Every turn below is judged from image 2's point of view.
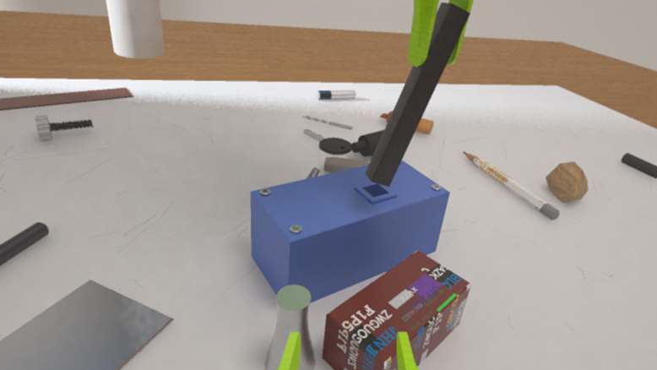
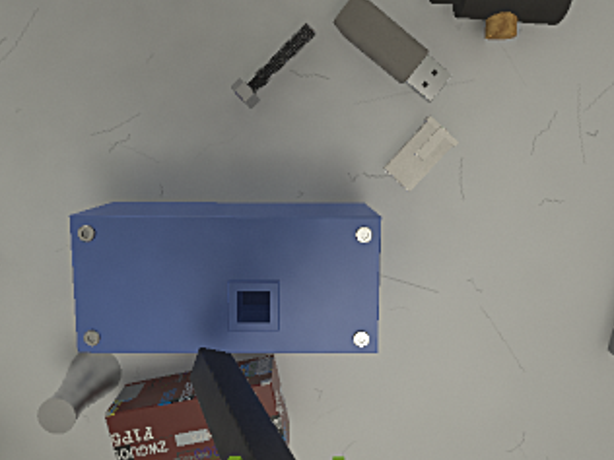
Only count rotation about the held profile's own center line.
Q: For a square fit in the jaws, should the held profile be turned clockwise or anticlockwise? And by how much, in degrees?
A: 19 degrees anticlockwise
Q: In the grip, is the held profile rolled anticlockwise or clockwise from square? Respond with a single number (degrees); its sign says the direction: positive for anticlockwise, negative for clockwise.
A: -19
